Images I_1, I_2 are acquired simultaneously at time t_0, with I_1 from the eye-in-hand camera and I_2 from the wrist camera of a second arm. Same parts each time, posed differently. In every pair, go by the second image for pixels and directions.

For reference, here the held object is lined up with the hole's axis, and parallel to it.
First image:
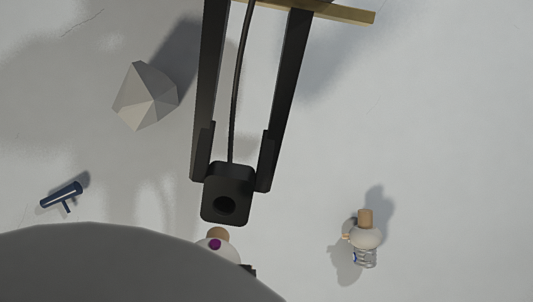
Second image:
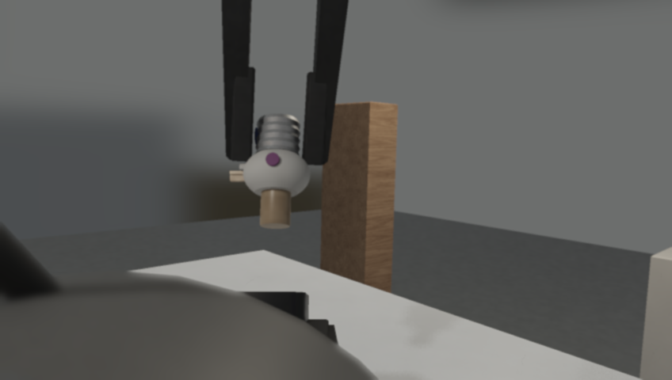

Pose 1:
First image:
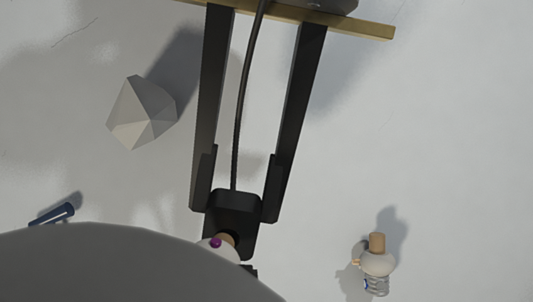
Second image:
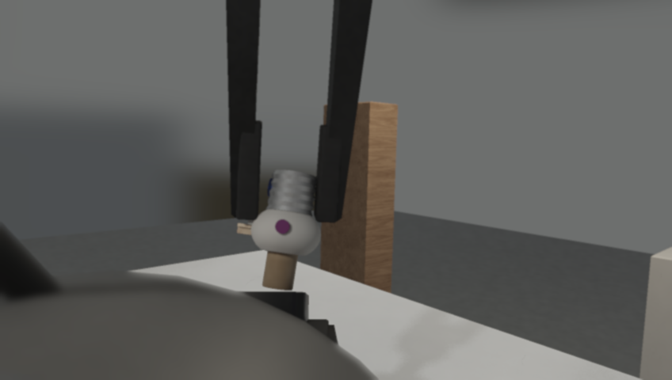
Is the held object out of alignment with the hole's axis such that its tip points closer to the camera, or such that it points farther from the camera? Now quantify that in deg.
9° farther
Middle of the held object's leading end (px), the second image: (277, 288)
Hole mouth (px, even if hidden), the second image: (272, 294)

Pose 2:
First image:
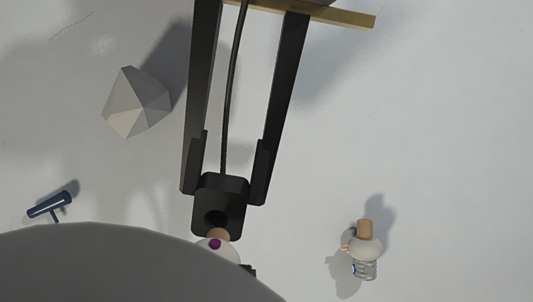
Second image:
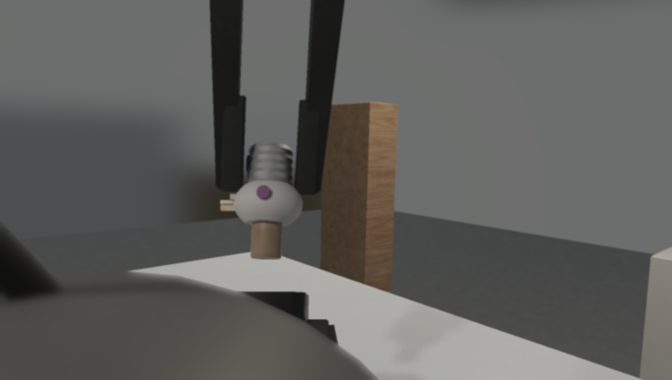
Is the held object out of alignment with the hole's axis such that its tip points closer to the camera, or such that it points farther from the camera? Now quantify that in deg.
2° farther
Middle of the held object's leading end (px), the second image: (265, 258)
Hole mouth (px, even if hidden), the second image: (272, 294)
